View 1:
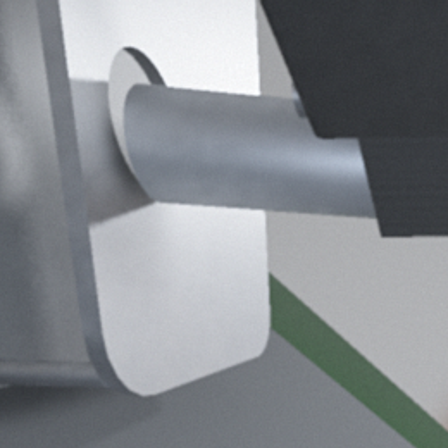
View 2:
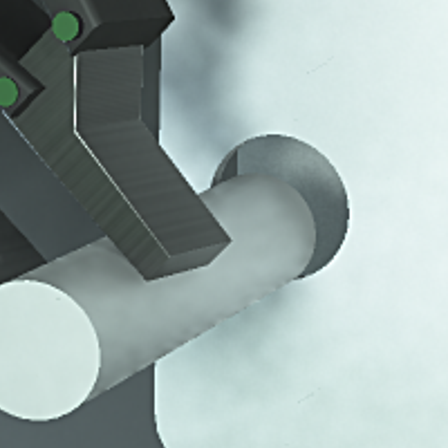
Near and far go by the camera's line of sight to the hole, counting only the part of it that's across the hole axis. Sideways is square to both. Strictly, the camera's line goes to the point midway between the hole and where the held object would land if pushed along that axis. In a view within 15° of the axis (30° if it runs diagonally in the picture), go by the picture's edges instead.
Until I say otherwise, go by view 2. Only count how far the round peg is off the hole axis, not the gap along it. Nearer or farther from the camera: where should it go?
nearer
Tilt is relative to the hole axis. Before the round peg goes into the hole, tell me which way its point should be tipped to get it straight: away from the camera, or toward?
Toward
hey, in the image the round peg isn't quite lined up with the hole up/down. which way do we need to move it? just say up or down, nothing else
up
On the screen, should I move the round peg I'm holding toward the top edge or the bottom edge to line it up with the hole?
top
